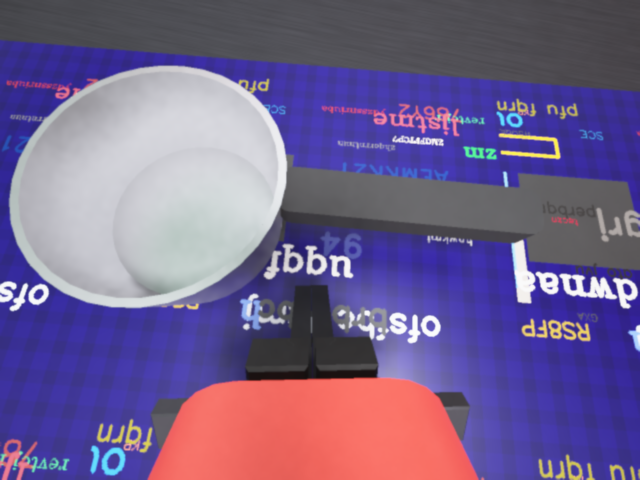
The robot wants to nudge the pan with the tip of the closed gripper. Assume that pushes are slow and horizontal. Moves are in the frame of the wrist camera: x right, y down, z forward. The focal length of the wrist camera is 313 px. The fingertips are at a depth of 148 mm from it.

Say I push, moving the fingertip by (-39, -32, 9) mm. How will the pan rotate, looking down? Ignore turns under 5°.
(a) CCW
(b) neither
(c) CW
b

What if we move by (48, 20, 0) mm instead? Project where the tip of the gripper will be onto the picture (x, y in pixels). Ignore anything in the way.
(413, 344)
